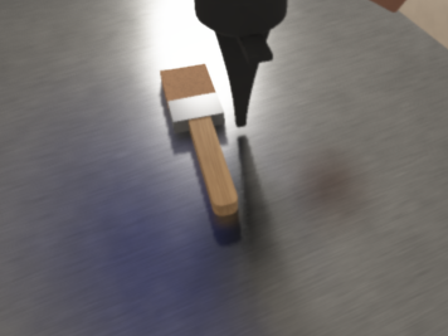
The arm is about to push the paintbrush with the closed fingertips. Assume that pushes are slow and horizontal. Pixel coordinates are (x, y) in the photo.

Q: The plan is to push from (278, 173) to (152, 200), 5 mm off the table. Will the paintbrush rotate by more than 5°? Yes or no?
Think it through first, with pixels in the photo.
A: In the photo, it goes mostly left.
The center of mass is at (198, 120).
The push's line passes below the center of mass.
Pushing left, below the center of mass, turns it clockwise.
Answer: Yes
